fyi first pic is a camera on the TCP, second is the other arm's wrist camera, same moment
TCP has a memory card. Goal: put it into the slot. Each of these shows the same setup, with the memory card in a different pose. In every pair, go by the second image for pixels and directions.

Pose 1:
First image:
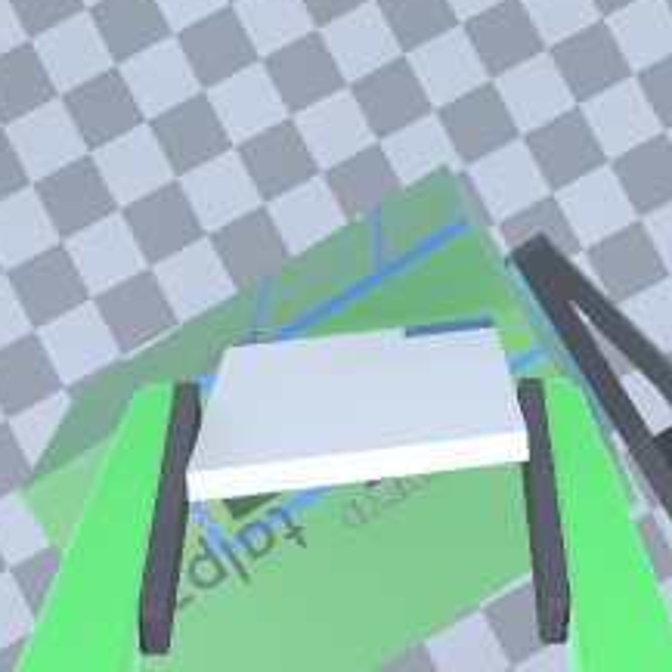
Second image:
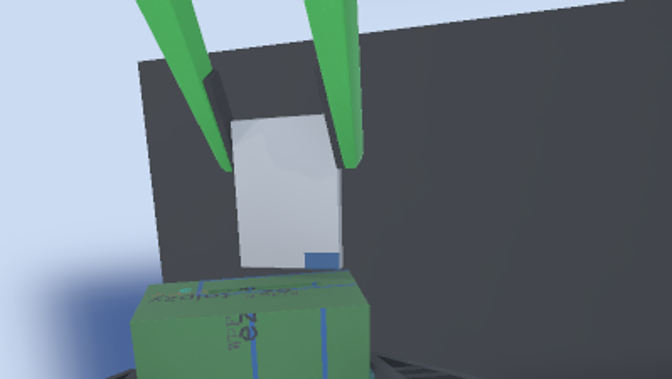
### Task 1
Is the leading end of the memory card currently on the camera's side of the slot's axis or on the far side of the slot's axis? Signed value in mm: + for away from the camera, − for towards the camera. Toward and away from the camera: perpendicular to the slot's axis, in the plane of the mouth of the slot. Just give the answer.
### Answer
7.2

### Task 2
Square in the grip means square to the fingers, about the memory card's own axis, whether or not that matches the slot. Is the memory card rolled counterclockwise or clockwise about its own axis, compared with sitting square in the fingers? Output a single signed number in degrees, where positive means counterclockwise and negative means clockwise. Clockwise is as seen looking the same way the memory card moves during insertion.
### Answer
6

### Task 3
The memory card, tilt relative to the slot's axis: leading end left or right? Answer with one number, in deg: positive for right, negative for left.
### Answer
0

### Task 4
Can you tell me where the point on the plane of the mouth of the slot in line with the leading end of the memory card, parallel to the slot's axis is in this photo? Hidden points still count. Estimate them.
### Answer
[291, 278]

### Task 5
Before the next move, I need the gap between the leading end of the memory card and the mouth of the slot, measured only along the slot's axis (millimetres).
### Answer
2.5

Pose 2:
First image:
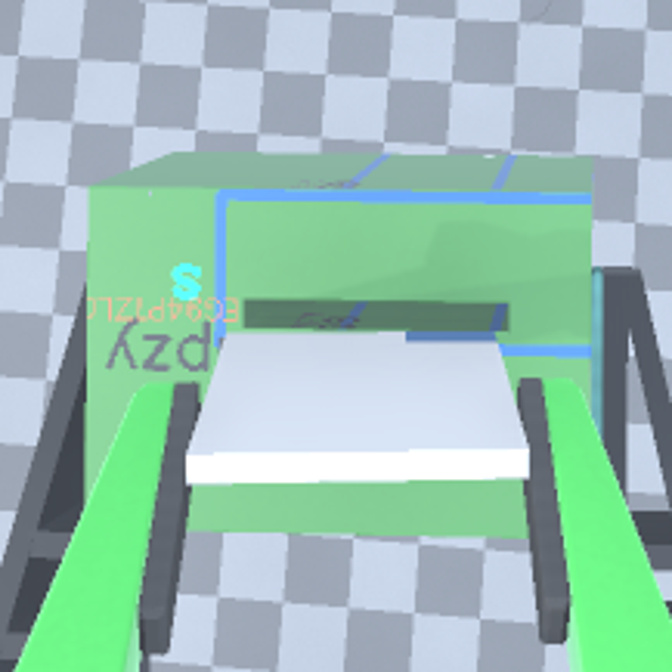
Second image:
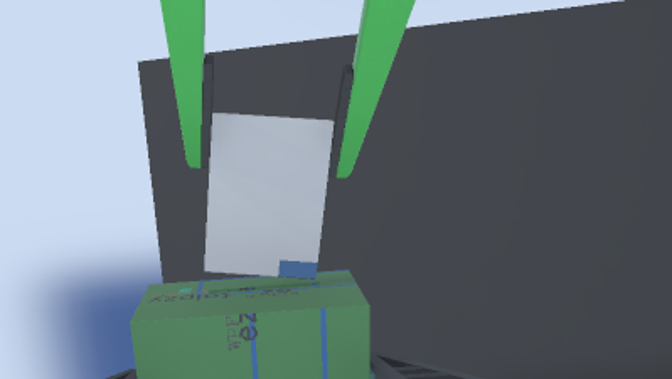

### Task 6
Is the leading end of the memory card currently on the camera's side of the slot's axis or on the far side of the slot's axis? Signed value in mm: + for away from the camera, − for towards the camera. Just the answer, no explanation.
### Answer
-1.8

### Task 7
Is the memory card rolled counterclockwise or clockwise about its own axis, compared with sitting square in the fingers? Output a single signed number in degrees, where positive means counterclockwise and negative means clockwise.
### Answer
0

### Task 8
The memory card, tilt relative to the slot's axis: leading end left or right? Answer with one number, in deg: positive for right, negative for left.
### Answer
-8

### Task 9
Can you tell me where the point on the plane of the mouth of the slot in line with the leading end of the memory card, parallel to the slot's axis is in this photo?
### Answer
[260, 290]

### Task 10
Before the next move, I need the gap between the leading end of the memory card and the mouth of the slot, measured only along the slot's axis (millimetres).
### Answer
3.4

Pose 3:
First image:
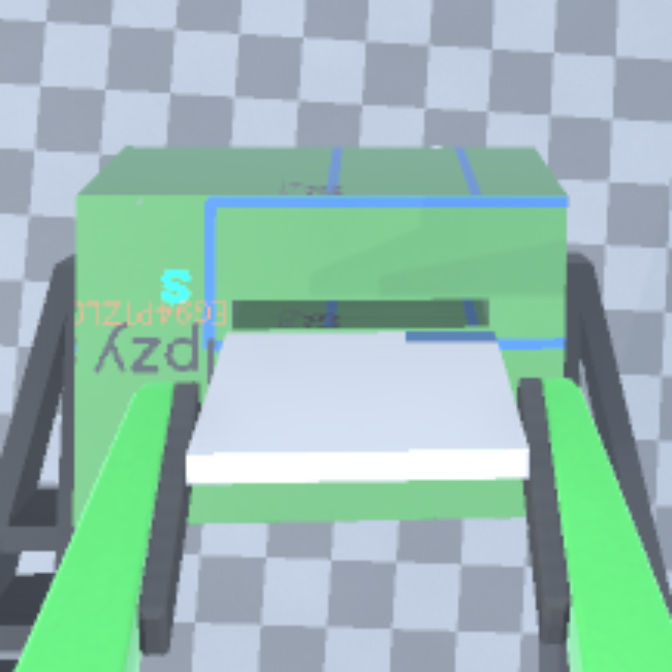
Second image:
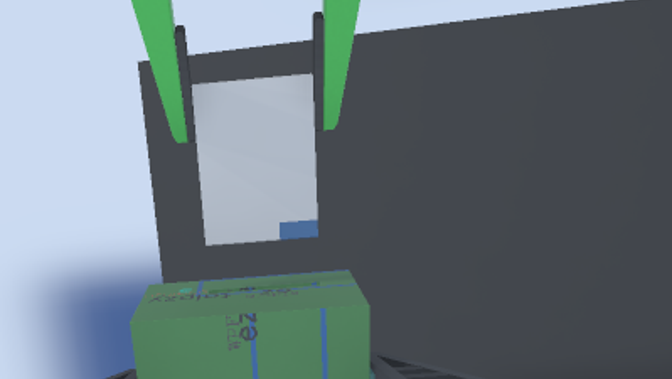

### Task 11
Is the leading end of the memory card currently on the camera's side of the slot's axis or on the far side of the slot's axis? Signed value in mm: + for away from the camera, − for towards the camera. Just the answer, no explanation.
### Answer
0.0

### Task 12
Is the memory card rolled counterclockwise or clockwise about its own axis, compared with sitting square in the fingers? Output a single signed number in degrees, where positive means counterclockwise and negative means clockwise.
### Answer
0

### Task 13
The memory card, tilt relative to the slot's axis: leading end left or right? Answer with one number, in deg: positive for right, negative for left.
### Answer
0

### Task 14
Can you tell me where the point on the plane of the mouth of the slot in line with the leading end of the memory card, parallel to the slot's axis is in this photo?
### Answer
[264, 287]

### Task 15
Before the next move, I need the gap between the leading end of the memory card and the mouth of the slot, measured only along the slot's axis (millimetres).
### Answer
10.3

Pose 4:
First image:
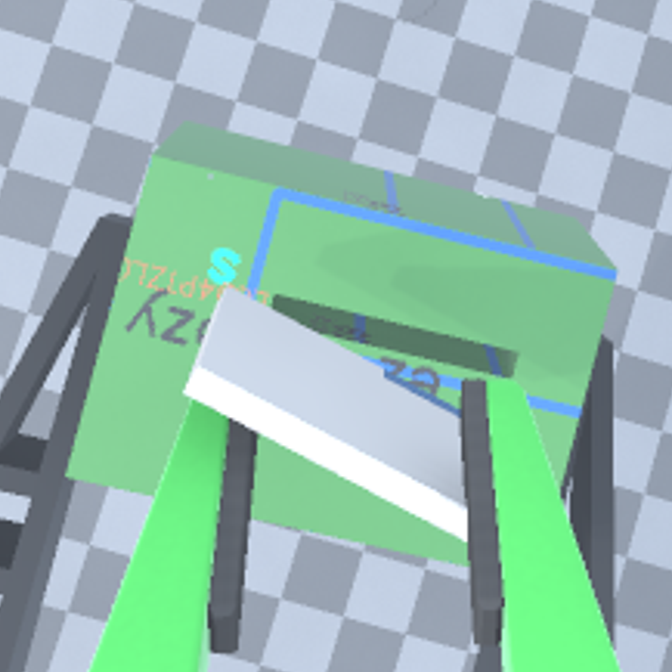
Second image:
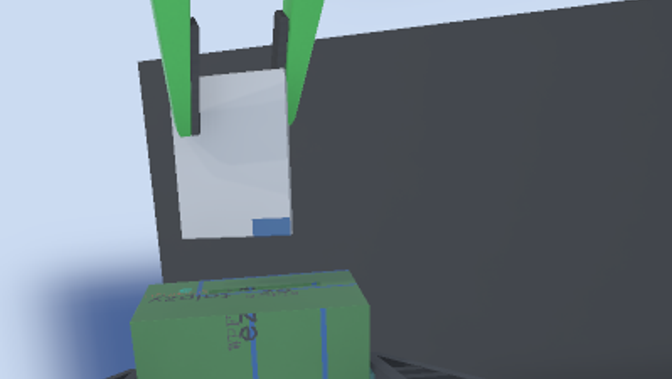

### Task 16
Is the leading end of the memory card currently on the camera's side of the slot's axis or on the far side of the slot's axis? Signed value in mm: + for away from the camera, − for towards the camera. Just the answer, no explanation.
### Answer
-0.3

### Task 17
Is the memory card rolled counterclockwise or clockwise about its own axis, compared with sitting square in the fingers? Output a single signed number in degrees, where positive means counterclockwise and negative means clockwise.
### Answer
-29

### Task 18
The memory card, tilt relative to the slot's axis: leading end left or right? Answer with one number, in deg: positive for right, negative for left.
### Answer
0

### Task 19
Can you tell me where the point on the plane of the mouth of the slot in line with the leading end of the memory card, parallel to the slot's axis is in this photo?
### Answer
[240, 289]

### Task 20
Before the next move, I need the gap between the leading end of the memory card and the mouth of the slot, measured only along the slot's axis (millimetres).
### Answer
11.6

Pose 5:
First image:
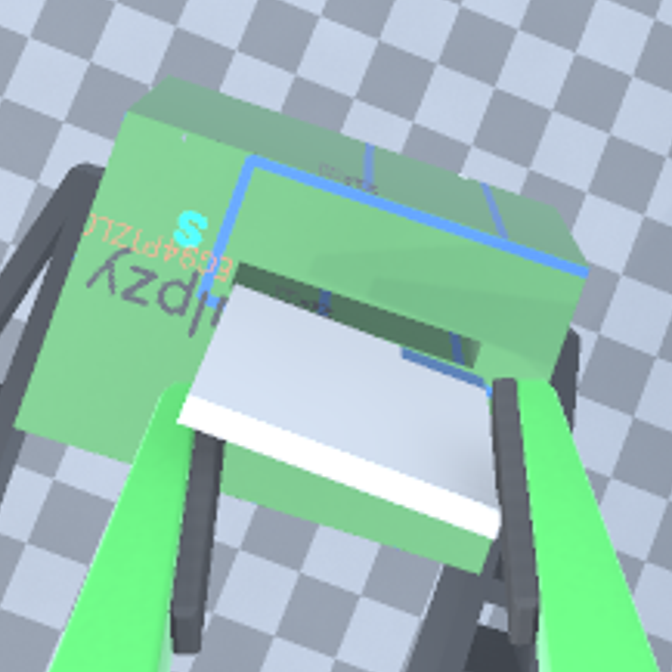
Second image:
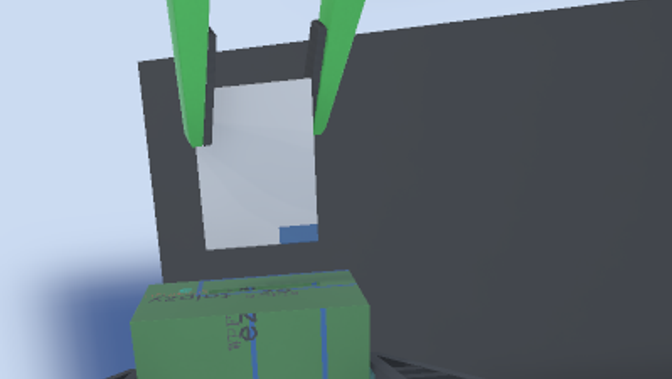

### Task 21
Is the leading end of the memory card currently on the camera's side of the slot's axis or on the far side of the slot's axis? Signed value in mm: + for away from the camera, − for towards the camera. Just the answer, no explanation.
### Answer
0.1

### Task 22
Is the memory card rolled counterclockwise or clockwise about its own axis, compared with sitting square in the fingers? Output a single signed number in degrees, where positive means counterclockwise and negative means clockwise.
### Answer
-21

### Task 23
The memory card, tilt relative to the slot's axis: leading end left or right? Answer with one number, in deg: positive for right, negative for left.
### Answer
1

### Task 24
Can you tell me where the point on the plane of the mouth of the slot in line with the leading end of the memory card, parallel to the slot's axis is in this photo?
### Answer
[264, 287]

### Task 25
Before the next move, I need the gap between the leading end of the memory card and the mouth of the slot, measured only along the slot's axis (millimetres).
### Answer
9.3

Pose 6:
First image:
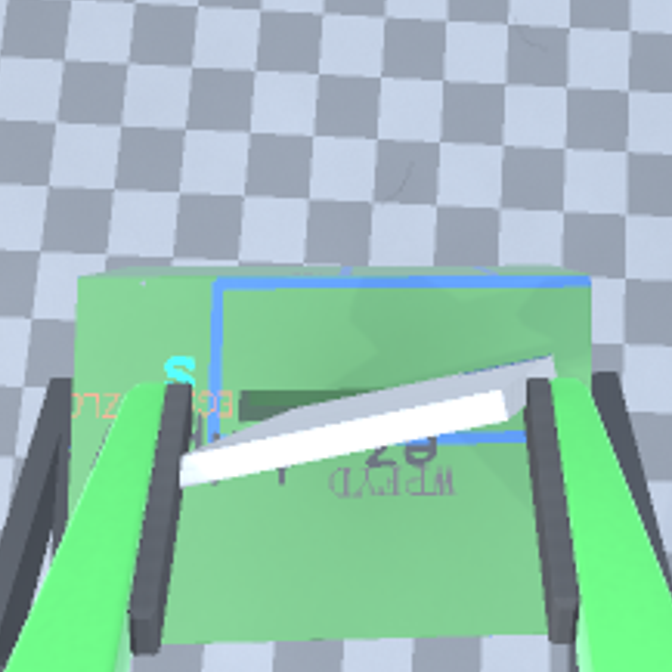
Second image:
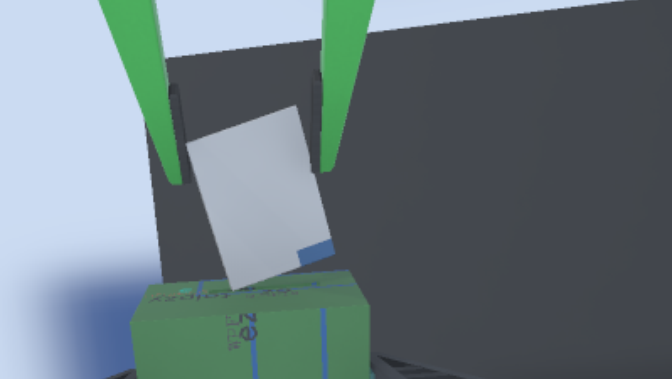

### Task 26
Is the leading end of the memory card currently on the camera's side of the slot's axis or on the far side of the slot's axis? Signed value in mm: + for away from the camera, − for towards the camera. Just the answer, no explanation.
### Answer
1.3

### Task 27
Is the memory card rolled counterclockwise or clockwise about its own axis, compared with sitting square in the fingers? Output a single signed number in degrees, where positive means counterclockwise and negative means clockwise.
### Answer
12

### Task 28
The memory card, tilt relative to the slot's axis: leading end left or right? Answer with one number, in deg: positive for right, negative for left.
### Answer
13

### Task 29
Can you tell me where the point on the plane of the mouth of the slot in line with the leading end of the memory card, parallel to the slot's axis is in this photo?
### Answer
[283, 284]

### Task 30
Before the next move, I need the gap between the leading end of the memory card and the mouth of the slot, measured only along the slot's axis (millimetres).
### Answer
2.8
